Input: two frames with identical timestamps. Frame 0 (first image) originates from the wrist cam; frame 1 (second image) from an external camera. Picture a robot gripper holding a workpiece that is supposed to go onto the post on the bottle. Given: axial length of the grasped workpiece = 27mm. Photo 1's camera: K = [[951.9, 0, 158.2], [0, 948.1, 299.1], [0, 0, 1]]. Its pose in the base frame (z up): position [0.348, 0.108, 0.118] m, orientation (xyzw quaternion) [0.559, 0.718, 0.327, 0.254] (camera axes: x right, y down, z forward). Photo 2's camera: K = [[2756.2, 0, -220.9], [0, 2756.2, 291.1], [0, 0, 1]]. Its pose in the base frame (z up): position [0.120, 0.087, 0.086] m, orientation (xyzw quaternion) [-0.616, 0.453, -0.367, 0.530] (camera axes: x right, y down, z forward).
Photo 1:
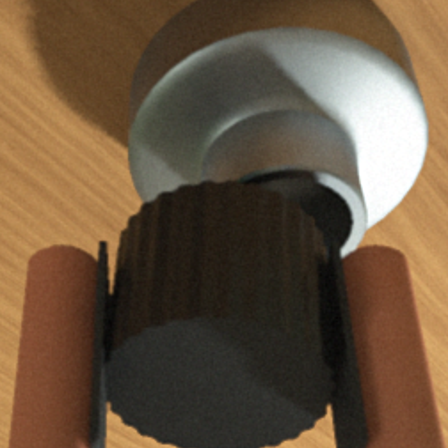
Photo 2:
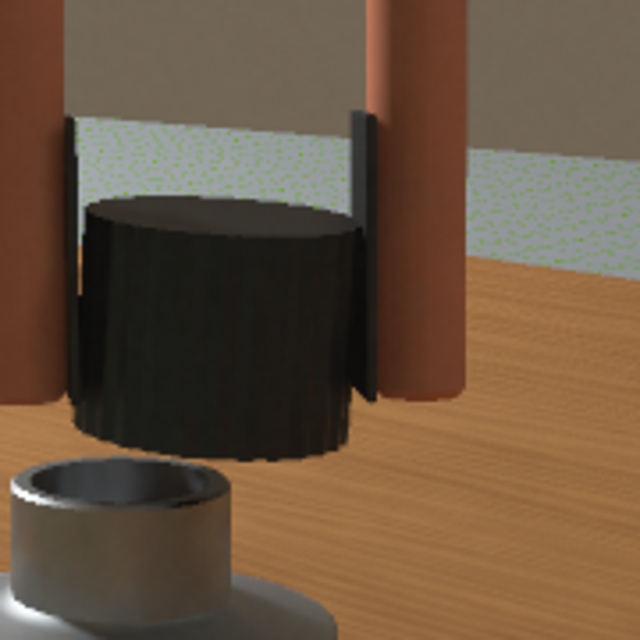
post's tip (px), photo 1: (285, 228)
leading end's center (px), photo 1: (220, 257)
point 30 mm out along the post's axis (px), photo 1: (303, 370)
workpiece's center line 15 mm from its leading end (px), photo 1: (218, 327)
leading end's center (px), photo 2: (209, 429)
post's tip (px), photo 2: (120, 480)
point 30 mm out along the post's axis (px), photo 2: (118, 244)
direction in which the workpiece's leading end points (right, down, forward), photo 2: [-0.04, 0.98, 0.17]
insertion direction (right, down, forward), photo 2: [0.03, 0.99, 0.17]
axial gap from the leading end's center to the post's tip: 6.3 mm
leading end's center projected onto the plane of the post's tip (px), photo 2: (209, 478)
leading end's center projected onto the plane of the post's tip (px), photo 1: (219, 230)

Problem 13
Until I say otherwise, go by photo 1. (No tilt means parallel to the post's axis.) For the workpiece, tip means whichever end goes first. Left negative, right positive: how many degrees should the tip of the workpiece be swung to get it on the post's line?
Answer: -4°

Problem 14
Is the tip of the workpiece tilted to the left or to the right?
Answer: The tip is tilted to the right.

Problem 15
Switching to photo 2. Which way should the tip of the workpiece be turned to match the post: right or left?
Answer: Right

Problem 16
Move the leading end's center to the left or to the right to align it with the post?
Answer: left

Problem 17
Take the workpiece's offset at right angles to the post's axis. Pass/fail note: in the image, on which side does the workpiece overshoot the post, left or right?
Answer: Right
